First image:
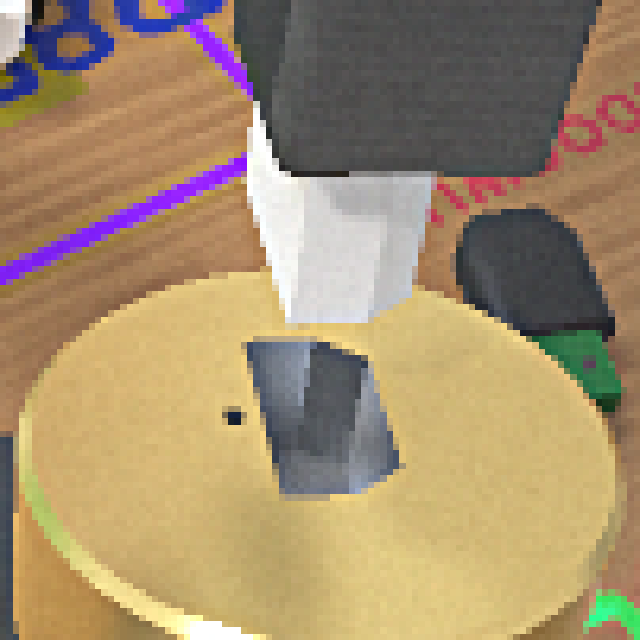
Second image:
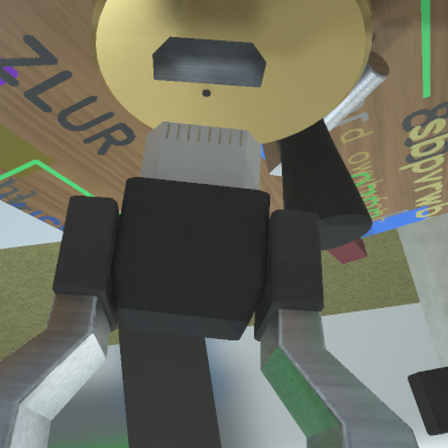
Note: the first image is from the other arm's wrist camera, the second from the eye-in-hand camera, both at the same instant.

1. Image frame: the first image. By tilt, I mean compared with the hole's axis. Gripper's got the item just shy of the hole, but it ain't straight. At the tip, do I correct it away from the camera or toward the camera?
Away

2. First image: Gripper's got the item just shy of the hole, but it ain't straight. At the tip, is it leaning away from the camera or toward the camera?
Toward

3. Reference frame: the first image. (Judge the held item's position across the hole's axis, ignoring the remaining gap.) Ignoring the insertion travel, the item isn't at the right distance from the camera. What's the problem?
It's too close to the camera.

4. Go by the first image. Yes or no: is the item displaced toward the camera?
Yes
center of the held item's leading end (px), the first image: (328, 250)
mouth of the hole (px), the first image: (323, 413)
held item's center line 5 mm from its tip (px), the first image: (336, 200)
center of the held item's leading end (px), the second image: (203, 142)
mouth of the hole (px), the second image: (209, 62)
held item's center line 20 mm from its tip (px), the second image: (193, 231)
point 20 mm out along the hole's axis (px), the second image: (204, 141)
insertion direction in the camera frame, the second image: [0.06, -0.94, 0.35]
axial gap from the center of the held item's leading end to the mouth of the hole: 18.6 mm
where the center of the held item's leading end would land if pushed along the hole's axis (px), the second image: (208, 71)
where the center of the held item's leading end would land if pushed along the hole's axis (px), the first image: (299, 414)

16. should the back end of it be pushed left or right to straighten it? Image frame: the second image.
right

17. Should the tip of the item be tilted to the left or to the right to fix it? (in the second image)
The tip should be tilted to the left.
